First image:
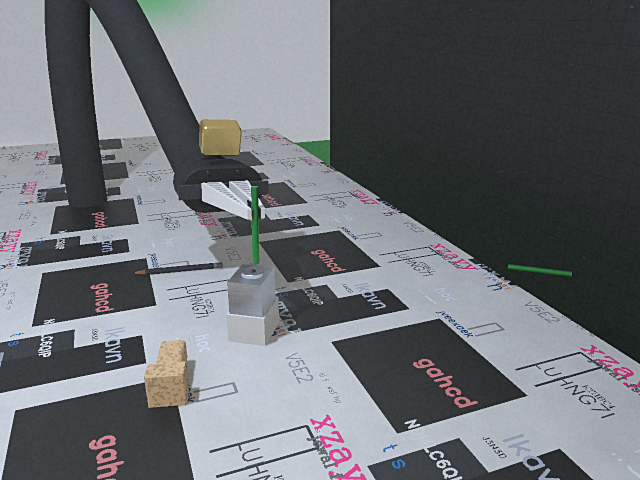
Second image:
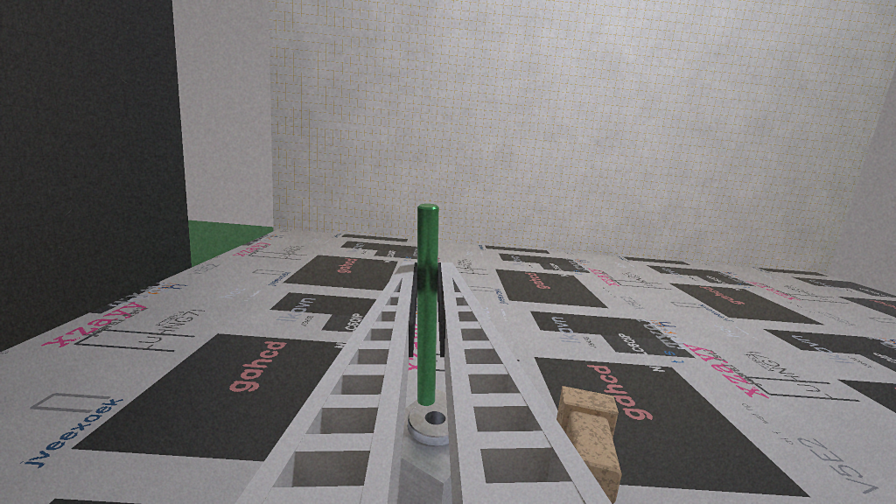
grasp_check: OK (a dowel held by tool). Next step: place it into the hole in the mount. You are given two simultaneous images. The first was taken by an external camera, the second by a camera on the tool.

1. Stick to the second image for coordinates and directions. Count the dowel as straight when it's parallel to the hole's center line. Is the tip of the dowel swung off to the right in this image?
Yes.
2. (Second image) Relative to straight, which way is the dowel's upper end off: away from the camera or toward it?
Its upper end is off toward the camera.
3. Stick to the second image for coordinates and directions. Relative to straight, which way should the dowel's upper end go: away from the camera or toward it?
Its upper end should go away from the camera.
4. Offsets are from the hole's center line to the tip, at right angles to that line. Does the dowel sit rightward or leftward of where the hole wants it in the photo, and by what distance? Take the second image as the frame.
Leftward, 4.1 mm
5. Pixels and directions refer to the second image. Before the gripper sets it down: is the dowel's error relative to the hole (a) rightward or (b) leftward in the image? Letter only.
b
